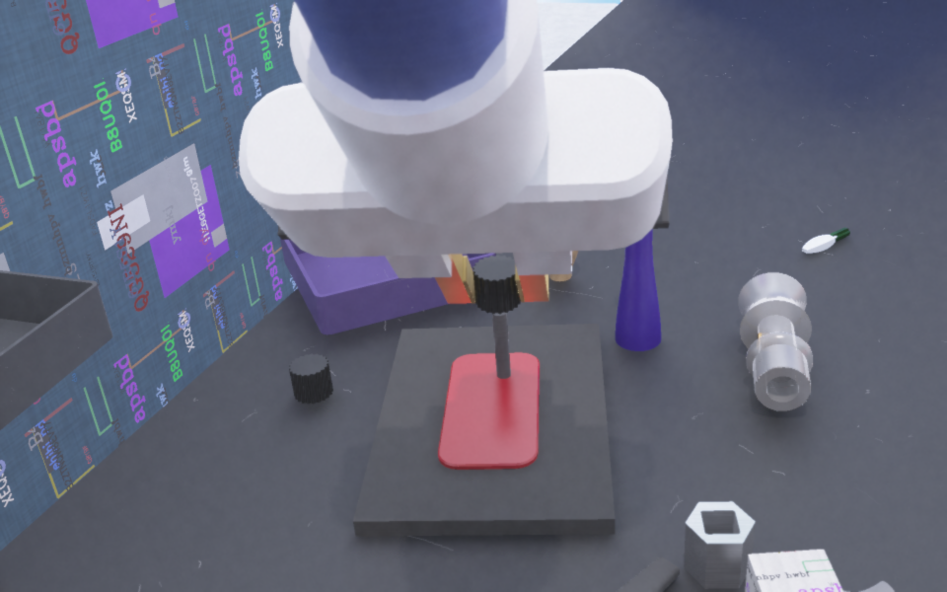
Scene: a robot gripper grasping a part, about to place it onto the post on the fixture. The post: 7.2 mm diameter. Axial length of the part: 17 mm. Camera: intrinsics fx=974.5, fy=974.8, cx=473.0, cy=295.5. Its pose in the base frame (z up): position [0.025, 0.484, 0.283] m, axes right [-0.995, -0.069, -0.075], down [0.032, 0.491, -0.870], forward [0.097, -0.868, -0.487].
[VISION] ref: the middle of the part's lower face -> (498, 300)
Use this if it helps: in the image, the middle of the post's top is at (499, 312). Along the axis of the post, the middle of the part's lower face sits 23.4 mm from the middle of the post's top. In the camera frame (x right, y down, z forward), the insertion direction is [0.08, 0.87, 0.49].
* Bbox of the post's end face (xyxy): [491, 308, 506, 315]
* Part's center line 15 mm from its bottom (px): (496, 272)
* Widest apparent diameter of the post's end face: 15 px
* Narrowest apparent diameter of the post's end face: 8 px
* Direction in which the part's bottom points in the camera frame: [0.08, 0.82, 0.56]
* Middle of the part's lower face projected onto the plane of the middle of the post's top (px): (501, 345)
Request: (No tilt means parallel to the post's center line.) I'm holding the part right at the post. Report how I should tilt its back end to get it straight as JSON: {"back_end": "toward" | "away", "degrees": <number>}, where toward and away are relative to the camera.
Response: {"back_end": "away", "degrees": 5}
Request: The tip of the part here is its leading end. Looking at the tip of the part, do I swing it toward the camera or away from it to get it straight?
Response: Toward
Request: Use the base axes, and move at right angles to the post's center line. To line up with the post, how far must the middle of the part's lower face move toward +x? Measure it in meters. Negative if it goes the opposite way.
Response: 0.0025
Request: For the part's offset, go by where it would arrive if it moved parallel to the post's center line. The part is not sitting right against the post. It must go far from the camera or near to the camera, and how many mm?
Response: Far from the camera, by 30.5 mm.
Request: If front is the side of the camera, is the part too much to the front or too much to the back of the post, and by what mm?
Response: Too much to the front, 30.5 mm.
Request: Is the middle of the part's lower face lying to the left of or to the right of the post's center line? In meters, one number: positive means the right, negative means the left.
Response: 0.0000
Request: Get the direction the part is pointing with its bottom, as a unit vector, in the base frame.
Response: [0.01, -0.09, -1.00]
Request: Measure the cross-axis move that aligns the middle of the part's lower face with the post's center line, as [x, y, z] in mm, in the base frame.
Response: [2.5, -30.4, 0.0]
